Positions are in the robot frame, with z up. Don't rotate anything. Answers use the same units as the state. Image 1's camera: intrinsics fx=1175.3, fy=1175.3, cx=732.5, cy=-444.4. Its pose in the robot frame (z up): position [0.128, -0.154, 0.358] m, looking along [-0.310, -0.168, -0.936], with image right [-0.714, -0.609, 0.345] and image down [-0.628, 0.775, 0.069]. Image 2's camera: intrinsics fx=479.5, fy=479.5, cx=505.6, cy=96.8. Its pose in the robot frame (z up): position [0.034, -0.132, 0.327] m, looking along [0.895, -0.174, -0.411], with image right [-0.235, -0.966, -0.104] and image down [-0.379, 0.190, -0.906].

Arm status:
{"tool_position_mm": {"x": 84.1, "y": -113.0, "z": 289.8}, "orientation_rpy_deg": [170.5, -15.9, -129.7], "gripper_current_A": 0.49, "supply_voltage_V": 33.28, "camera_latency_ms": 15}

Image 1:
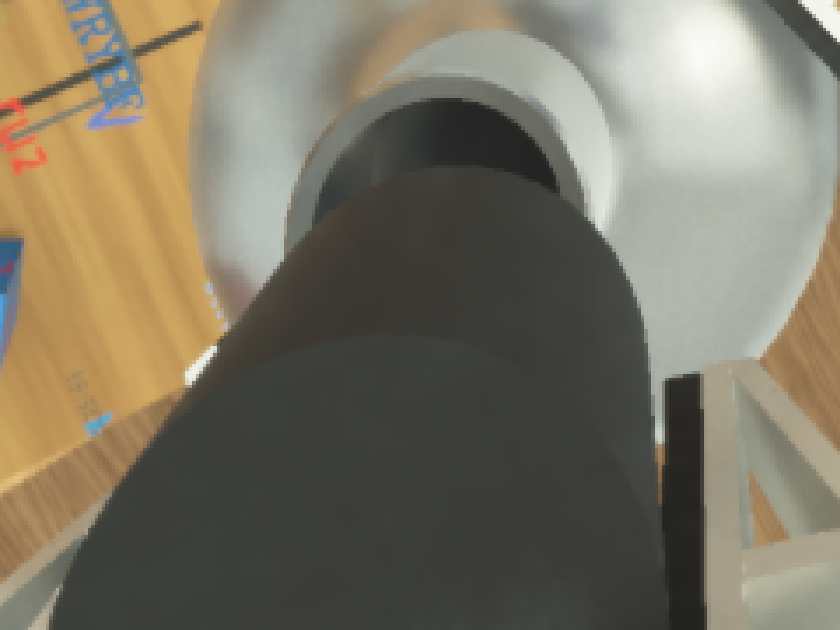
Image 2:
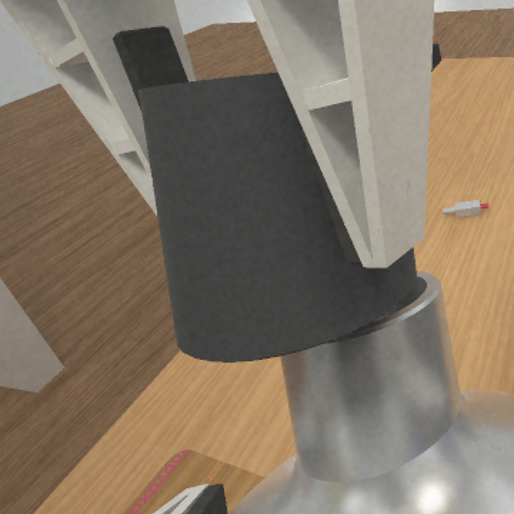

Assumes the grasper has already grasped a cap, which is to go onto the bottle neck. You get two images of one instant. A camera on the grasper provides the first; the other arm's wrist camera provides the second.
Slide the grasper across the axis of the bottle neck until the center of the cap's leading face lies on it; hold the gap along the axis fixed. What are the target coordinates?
{"x": 89.6, "y": -118.2, "z": 287.1}

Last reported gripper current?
0.49 A
